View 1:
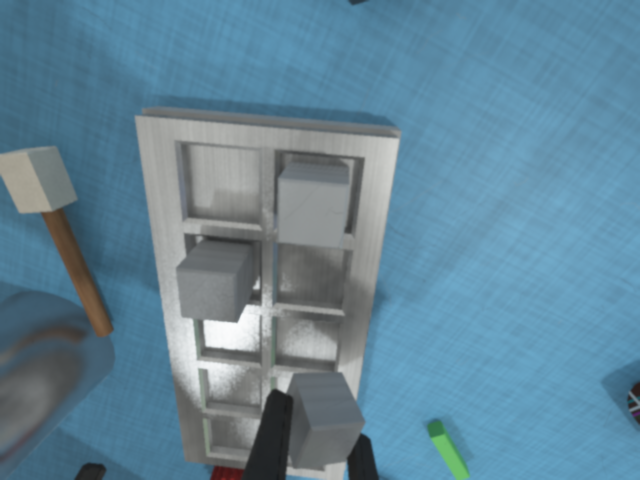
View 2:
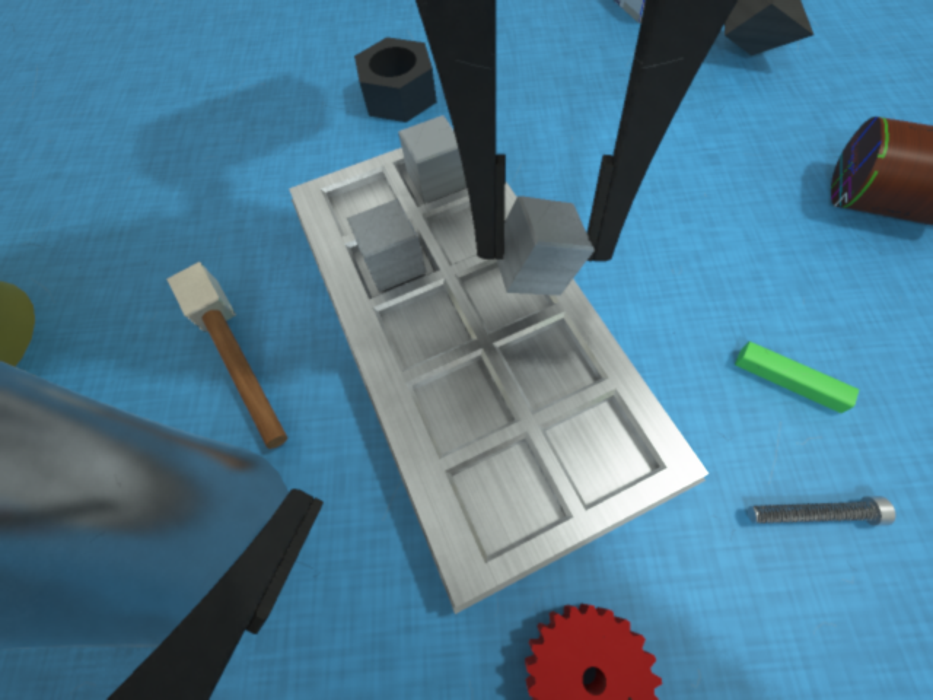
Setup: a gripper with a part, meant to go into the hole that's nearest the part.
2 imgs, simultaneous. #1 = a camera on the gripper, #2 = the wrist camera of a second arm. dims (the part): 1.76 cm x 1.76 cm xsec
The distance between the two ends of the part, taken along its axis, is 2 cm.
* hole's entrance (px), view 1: (305, 347)
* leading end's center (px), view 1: (309, 390)
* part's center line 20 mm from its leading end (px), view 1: (330, 446)
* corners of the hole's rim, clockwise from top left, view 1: (275, 319), (340, 326), (334, 374), (274, 367)
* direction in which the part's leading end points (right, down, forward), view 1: [-0.32, -0.46, 0.83]
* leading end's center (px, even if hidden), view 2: (525, 272)
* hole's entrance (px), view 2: (505, 287)
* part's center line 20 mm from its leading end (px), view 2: (556, 222)
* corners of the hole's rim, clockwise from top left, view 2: (459, 275), (520, 249), (554, 301), (489, 329)
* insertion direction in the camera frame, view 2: [0.05, 0.44, 0.90]
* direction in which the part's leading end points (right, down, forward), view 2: [-0.33, 0.54, 0.78]
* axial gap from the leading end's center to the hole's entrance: 14 mm
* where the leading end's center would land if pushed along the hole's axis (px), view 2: (523, 297)
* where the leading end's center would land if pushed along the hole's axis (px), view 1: (313, 360)
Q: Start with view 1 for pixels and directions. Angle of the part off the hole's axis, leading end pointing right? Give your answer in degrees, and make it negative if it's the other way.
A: -23
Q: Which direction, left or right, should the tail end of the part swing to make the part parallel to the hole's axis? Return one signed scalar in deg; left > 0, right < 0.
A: +23
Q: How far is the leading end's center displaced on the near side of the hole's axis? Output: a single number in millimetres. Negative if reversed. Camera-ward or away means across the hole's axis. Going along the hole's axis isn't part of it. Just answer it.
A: -5
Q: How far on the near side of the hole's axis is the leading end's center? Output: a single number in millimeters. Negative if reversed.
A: -5
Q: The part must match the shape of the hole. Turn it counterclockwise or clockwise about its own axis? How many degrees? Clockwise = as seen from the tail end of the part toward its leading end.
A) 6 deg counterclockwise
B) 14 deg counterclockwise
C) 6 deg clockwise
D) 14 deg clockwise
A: B
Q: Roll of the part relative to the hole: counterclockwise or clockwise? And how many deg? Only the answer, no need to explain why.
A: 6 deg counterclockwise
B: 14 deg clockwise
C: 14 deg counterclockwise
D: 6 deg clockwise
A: B
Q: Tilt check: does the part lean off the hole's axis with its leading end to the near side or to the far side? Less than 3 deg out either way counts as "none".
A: none
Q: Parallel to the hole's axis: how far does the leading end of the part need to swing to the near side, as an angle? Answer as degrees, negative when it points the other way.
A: -1
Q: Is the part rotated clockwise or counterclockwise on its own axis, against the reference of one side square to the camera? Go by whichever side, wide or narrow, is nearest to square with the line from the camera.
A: clockwise
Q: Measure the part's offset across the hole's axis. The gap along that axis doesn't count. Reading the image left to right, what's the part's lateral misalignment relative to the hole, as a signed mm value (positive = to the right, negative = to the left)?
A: +4 mm
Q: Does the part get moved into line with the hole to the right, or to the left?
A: left
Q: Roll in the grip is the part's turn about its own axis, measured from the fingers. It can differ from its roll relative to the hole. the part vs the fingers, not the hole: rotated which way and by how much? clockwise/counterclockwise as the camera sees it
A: counterclockwise, 17°
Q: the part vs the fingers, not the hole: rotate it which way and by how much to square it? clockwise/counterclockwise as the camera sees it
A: clockwise, 17°
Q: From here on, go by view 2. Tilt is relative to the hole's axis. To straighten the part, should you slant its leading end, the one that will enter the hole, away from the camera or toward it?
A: away
